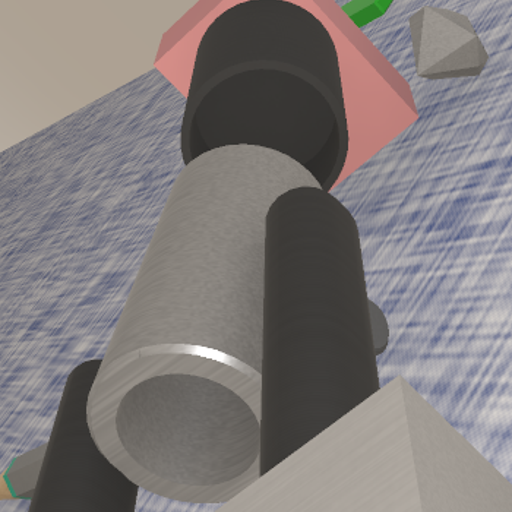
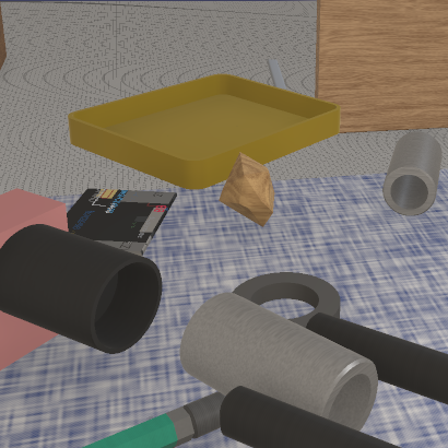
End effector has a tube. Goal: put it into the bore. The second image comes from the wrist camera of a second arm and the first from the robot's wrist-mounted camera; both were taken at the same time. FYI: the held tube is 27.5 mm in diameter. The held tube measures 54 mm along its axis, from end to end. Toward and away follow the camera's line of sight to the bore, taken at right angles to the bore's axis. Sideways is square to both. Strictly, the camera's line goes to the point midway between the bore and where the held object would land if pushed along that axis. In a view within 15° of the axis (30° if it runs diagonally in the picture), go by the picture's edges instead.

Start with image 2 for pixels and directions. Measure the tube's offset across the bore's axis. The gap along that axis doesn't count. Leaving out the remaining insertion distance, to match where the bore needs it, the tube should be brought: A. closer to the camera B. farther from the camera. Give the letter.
B
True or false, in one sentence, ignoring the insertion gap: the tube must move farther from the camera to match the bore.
True, it must move farther from the camera.
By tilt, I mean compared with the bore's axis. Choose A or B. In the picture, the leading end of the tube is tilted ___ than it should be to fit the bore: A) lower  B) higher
B
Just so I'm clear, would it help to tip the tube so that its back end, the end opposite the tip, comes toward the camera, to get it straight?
No
